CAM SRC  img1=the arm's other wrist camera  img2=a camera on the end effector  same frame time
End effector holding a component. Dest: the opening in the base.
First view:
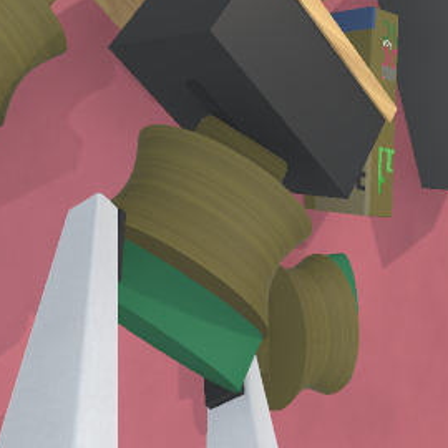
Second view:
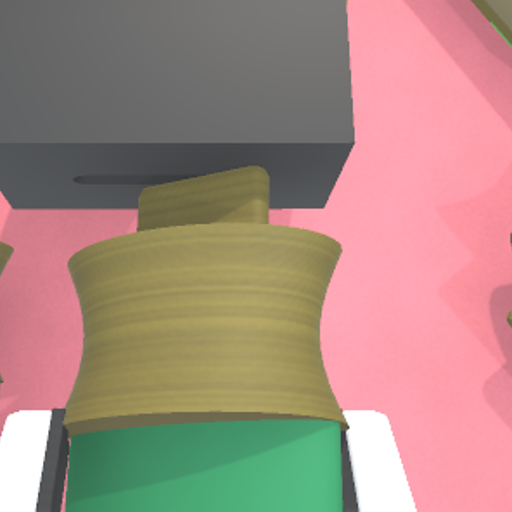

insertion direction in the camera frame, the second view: [0.00, -0.94, 0.35]
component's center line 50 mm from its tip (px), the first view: (150, 317)

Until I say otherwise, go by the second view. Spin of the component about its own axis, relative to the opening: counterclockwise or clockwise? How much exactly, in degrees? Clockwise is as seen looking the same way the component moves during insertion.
counterclockwise, 32 deg

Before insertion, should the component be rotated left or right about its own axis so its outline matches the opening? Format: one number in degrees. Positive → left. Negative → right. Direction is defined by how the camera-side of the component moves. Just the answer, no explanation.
-32

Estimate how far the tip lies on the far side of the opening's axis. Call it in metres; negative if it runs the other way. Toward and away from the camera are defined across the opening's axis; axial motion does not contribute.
-0.0039

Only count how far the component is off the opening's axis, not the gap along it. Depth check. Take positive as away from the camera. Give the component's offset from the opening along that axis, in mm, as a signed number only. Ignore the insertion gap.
-3.9
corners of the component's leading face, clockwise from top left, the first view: (209, 113), (288, 162), (282, 168), (205, 120)
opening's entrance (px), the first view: (218, 114)

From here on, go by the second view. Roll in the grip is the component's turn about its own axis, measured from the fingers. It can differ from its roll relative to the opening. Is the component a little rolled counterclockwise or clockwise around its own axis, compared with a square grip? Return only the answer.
counterclockwise
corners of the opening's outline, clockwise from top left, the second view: (71, 175), (227, 174), (226, 184), (75, 184)
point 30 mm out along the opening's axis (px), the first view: (157, 211)
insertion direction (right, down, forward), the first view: [0.52, -0.71, 0.48]
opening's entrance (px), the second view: (150, 179)
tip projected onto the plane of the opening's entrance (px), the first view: (248, 137)
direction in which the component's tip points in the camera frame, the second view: [0.02, -0.90, 0.44]

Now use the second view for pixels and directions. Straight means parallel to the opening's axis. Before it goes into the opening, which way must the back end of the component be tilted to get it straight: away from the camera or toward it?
The back end must be tilted 6° away from the camera.

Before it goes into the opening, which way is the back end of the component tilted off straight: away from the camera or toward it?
The back end is tilted 6° toward the camera.
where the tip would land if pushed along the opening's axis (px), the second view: (202, 173)

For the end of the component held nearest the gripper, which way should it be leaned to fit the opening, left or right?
right

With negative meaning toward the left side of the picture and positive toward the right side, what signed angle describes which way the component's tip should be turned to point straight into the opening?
-2°
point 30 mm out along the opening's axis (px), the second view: (148, 358)
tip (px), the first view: (246, 141)
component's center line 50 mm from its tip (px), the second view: (194, 498)
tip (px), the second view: (202, 181)

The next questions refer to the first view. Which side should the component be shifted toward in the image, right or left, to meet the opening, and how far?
Left, 9.4 mm

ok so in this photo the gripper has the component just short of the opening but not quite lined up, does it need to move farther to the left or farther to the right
farther to the left
